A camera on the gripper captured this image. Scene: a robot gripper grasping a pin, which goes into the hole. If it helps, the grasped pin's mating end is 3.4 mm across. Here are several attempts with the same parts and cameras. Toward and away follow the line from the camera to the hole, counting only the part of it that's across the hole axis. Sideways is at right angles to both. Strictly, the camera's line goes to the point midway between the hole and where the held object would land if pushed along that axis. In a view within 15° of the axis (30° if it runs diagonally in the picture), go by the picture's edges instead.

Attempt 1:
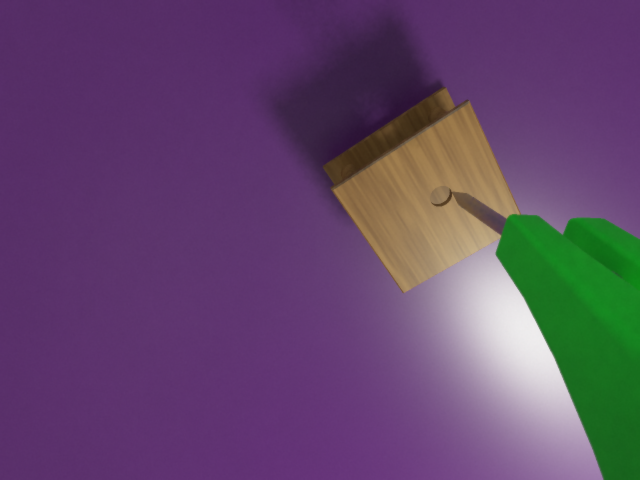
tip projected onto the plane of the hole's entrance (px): (440, 179)
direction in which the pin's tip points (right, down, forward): [-0.24, -0.44, 0.87]

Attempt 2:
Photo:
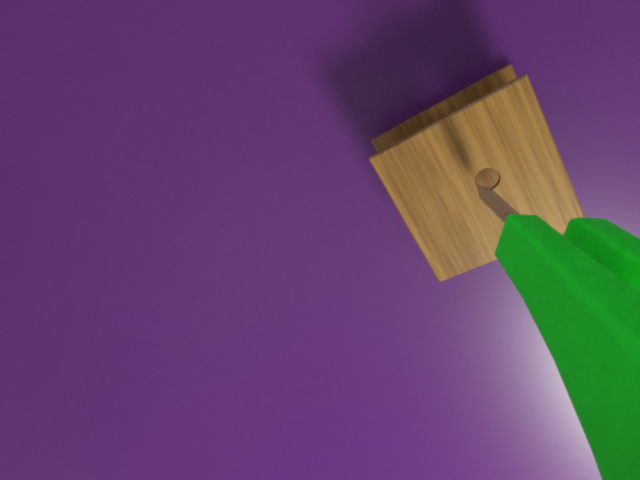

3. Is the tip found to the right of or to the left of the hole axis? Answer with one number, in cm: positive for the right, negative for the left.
-0.3
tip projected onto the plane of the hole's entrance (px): (476, 182)
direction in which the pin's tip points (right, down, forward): [-0.09, -0.49, 0.87]

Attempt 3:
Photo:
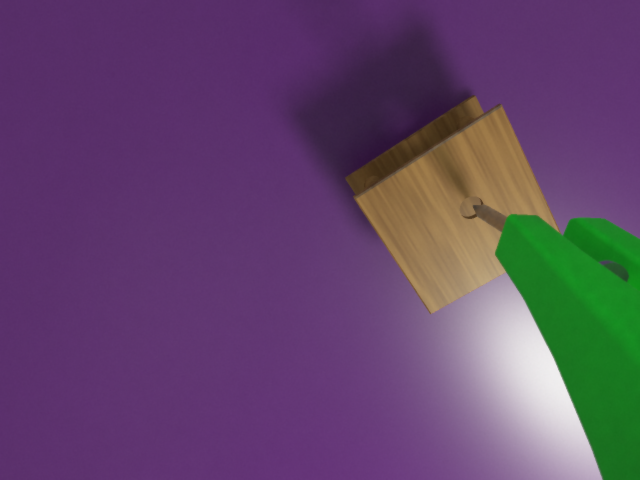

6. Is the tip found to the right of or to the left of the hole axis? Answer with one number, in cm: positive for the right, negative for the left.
0.0
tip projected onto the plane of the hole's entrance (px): (473, 205)
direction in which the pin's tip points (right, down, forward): [-0.10, -0.34, 0.94]

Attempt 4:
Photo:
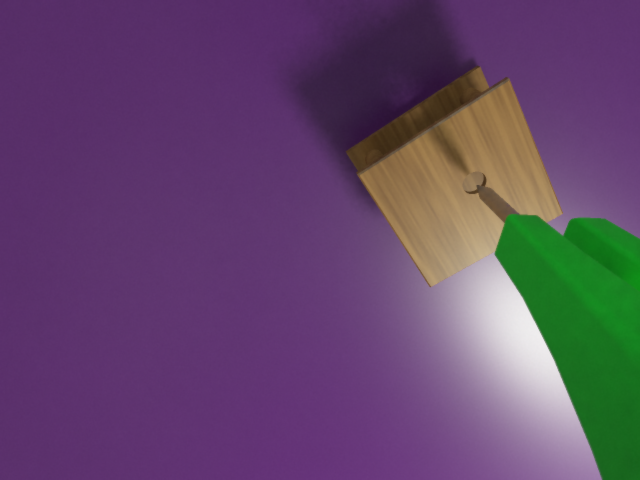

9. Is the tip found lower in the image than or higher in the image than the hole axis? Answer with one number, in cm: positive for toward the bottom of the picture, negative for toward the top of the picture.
0.0
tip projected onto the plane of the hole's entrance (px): (474, 183)
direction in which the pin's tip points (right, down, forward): [-0.09, -0.49, 0.87]

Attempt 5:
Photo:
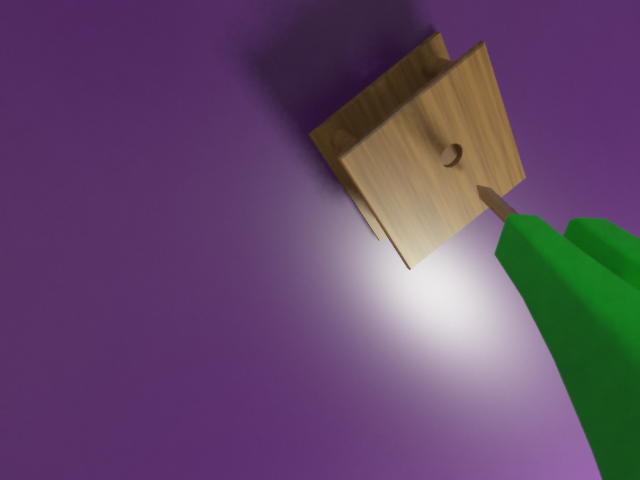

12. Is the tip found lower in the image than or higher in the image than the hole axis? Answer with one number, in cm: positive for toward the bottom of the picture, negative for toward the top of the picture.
0.3
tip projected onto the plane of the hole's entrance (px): (469, 181)
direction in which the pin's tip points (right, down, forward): [-0.09, -0.49, 0.87]

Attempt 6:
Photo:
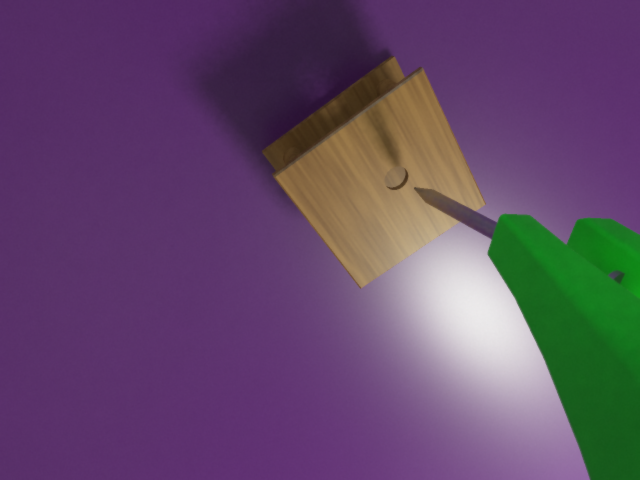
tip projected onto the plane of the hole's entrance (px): (408, 182)
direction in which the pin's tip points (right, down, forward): [-0.51, -0.45, 0.73]
